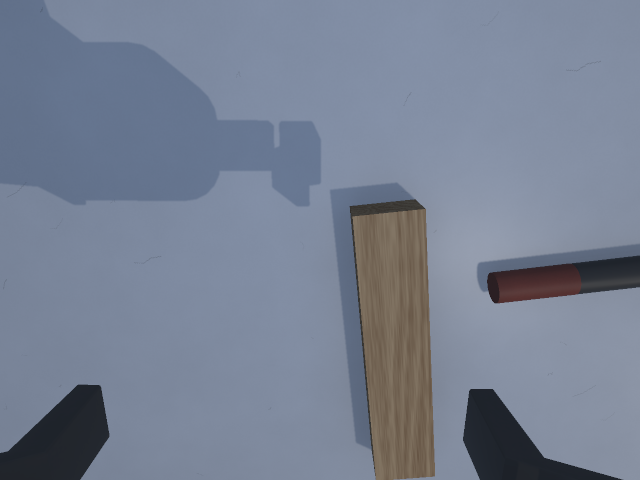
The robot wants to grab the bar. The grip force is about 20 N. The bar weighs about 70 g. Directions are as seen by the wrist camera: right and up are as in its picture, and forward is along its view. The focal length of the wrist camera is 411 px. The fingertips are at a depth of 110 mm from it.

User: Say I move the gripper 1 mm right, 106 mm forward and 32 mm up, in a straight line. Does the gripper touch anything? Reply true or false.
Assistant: true

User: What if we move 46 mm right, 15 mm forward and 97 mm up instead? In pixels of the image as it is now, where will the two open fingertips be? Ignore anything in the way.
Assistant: (281, 75) and (599, 76)
